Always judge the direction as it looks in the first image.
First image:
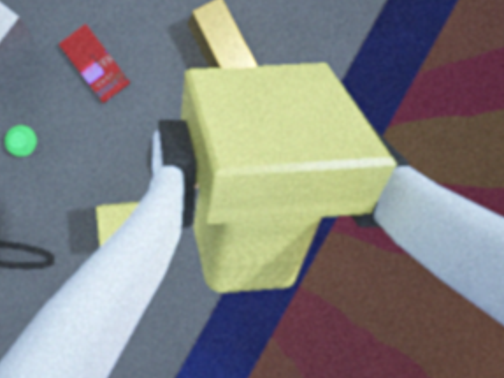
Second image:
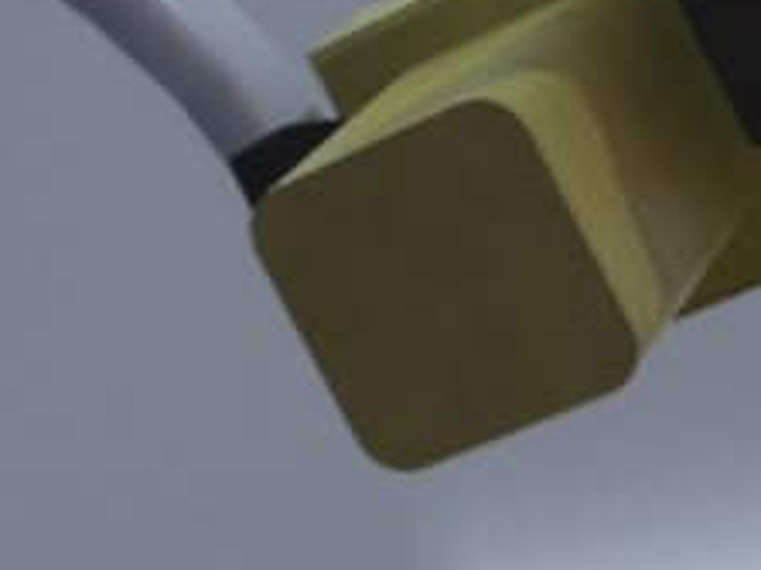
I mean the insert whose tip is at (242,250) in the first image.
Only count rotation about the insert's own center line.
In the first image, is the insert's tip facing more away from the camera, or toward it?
Away
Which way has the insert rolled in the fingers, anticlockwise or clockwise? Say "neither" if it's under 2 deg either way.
Anticlockwise
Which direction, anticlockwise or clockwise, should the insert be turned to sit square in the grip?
Clockwise
